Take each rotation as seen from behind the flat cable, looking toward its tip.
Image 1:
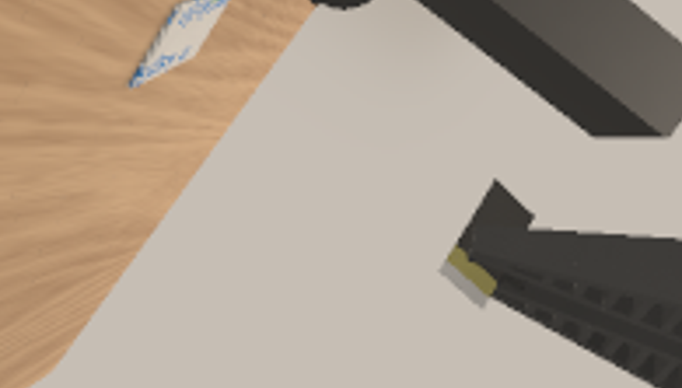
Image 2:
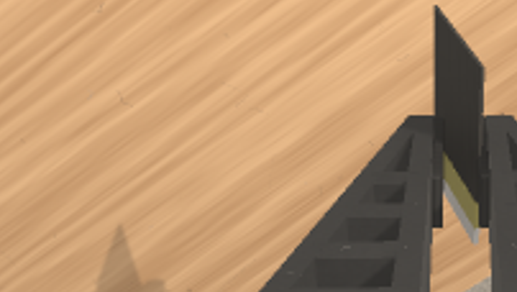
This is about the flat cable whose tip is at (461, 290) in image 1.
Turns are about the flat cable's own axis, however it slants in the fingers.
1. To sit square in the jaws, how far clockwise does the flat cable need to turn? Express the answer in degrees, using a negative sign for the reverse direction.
+25
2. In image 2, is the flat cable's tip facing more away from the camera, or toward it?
away
